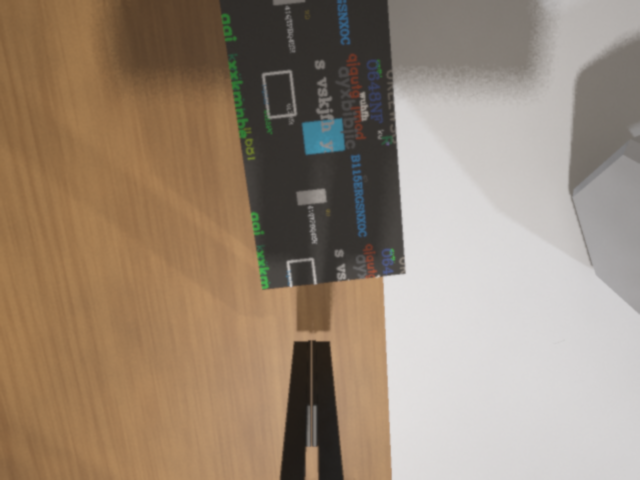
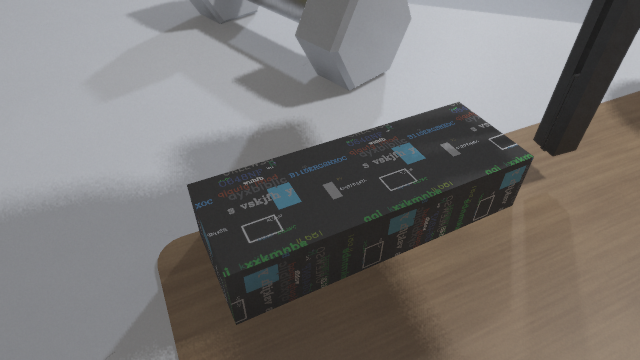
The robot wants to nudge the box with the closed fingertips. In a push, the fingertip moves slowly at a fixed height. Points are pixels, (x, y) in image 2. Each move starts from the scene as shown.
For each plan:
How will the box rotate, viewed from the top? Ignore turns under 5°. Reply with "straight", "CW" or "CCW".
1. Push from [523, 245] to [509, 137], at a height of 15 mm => CCW
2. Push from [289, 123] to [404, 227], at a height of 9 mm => CW
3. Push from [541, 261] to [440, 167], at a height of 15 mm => CCW
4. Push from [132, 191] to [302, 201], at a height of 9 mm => CCW
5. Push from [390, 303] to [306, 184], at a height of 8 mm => CW
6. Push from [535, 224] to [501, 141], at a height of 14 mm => CCW
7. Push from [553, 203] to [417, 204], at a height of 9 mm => CCW
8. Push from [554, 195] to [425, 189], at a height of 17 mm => CCW
